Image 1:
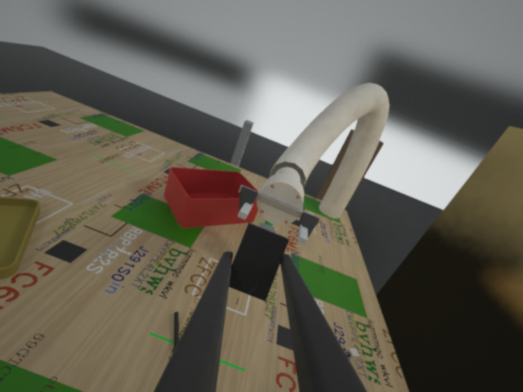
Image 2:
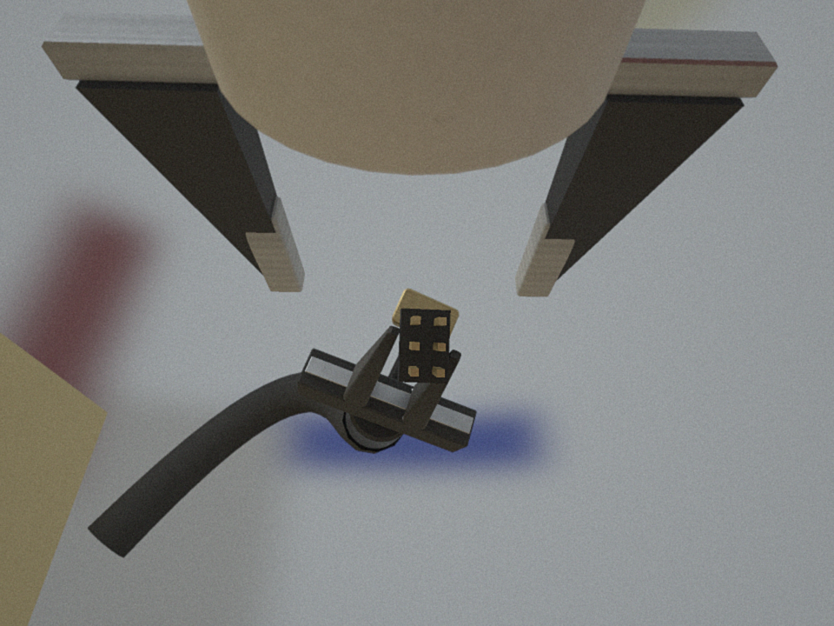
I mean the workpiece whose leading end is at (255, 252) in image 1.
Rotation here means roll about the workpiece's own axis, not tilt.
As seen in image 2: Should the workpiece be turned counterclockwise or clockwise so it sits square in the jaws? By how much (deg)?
Clockwise, 19°

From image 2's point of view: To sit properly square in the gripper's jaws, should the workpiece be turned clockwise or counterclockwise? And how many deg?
Clockwise, 19°

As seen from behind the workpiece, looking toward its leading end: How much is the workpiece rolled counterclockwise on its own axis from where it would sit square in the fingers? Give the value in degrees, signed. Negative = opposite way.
-19

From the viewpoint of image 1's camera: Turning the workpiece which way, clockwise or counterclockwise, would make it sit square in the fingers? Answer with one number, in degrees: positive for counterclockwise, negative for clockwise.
19
